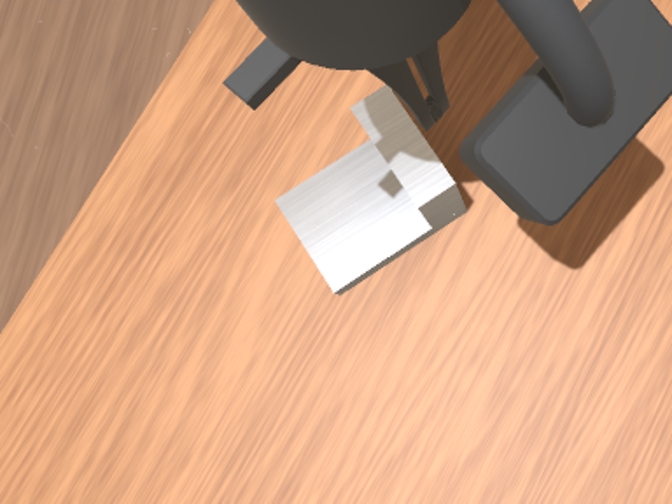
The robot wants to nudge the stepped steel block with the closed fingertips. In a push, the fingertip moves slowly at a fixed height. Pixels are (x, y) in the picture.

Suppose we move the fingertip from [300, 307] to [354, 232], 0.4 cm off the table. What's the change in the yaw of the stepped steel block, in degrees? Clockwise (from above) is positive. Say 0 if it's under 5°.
0
